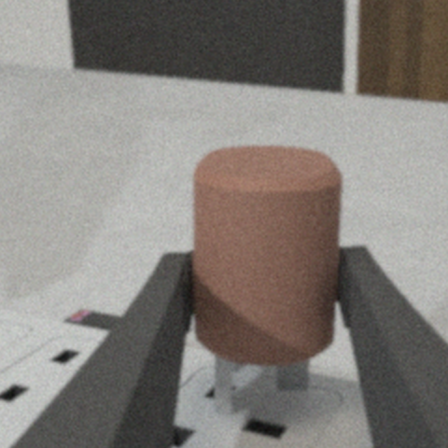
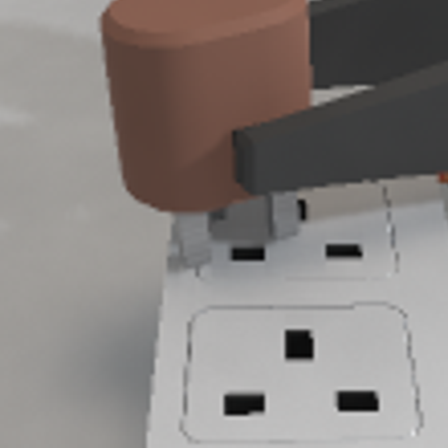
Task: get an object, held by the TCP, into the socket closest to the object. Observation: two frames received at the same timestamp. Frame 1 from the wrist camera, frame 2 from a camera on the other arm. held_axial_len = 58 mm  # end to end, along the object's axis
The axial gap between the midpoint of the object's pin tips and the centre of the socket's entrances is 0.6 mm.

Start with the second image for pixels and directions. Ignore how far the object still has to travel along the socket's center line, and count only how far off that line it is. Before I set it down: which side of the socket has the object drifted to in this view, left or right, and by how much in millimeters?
Left, 16.5 millimeters

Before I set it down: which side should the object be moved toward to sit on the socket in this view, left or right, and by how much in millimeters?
Right, 16.5 millimeters

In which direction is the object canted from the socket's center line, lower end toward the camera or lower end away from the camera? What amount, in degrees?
1° toward

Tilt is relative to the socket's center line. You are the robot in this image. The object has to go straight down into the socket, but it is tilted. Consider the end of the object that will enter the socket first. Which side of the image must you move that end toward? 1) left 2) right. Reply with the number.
1

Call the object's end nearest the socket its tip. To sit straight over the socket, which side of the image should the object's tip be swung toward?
Left

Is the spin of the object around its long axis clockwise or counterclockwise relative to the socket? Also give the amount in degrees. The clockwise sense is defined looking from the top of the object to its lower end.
24° counterclockwise
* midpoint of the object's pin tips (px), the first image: [262, 386]
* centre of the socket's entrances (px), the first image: [235, 421]
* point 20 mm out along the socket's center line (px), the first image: [233, 345]
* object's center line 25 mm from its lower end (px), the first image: [264, 295]
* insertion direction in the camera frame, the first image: [0.03, 0.95, 0.32]
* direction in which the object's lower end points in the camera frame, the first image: [0.00, 0.95, 0.30]
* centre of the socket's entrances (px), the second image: [295, 228]
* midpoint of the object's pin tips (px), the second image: [225, 228]
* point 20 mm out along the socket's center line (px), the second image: [294, 156]
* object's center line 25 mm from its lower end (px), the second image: [215, 136]
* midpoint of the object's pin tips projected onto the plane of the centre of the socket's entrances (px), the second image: [225, 230]
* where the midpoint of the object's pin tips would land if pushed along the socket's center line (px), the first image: [262, 388]
